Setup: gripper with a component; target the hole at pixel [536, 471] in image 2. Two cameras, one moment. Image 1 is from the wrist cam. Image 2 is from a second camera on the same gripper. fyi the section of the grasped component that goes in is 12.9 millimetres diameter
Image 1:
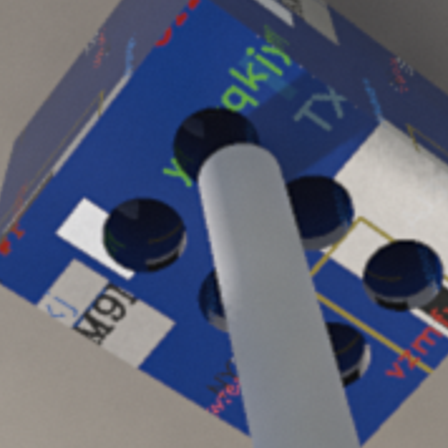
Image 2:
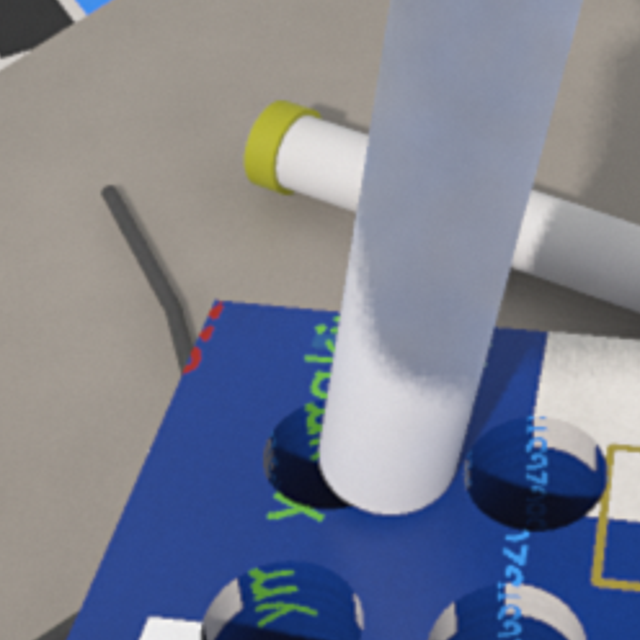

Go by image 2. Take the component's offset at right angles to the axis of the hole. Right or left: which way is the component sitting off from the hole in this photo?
left
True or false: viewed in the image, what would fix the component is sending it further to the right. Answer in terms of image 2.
True
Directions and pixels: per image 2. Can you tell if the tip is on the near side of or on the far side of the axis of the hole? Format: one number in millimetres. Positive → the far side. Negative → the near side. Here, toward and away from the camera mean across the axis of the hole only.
+1.4
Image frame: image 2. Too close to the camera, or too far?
Too far.
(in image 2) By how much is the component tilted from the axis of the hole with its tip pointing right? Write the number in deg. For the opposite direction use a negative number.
-9.7
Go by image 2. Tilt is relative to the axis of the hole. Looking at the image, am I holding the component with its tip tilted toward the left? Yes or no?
Yes
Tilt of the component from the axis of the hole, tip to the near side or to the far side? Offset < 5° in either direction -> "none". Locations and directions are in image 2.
Far side
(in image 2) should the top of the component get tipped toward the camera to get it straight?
no
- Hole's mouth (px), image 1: (312, 213)
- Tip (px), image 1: (238, 175)
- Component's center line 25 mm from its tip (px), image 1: (263, 273)
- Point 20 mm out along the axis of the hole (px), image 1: (323, 271)
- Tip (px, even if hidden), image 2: (387, 459)
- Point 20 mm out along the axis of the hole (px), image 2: (538, 323)
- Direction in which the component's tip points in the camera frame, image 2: [-0.21, 0.72, 0.66]
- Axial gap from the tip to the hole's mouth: 1.3 mm
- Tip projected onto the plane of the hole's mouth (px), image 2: (388, 468)
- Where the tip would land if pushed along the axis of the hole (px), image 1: (238, 172)
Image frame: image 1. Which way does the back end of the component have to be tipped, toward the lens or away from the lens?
Toward the lens
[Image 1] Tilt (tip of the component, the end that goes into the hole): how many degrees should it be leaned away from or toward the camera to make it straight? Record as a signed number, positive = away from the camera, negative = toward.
10.8°
